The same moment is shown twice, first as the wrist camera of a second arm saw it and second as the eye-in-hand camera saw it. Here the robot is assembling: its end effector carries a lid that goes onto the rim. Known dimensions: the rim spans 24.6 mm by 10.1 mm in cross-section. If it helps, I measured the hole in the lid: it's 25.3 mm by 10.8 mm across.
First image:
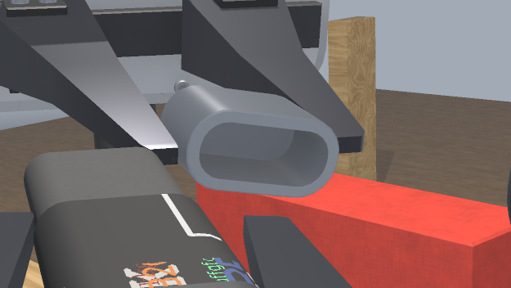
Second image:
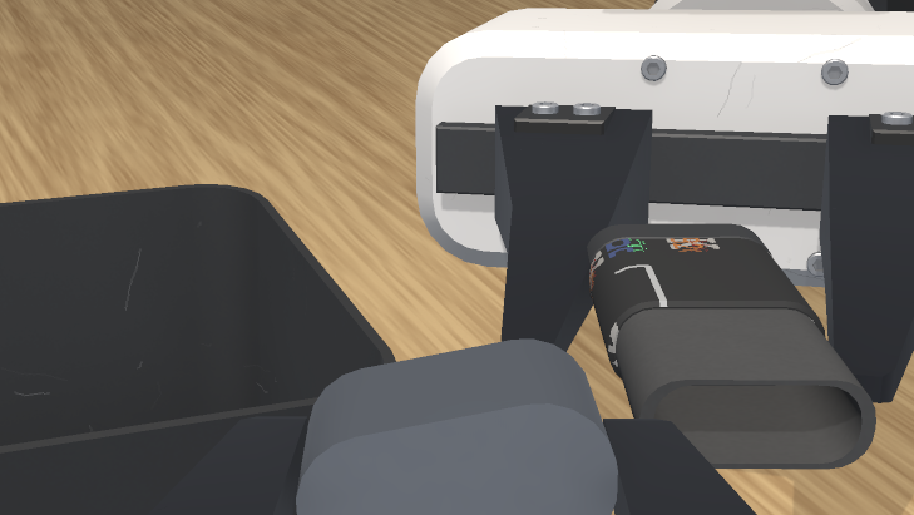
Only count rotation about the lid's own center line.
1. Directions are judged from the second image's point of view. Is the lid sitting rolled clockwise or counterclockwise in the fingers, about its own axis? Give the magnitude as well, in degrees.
11° counterclockwise
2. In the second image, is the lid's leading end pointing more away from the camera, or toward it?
away
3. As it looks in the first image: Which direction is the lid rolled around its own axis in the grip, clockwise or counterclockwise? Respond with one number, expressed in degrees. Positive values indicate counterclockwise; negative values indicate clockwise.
-11
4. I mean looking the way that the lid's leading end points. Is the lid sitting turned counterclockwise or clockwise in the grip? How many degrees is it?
11° counterclockwise
